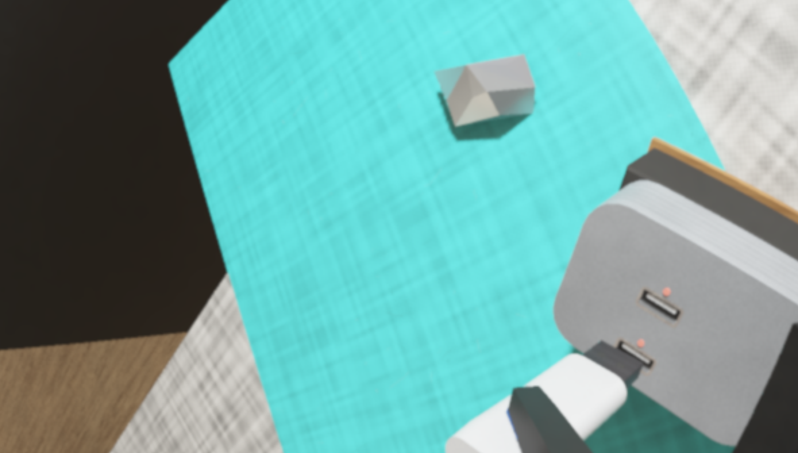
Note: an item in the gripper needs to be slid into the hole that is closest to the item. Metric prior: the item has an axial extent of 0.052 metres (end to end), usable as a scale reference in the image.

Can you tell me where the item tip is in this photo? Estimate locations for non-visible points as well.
(619, 359)

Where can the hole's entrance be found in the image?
(659, 307)

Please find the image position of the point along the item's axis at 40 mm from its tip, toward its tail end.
(518, 439)

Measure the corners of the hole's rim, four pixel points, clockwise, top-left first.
(644, 288), (681, 311), (674, 325), (637, 302)

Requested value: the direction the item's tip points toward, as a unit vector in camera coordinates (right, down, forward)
[0.83, -0.23, 0.50]

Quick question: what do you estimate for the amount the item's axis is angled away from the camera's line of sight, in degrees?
36°

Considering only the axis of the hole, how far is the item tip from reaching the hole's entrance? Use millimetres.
34.7 mm

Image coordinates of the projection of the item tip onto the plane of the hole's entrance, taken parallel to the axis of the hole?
(665, 301)

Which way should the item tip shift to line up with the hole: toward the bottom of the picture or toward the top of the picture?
Down

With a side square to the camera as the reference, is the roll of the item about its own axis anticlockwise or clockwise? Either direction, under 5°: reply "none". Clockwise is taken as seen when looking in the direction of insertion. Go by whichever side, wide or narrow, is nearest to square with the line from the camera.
Anticlockwise

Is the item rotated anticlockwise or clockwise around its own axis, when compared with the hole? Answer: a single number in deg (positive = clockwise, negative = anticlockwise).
-9

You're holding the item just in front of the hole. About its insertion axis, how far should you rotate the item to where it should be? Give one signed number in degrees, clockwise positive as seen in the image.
+9°

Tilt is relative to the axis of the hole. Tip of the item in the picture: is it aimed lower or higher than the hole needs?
lower

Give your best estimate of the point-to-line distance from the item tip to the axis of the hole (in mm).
2.7 mm
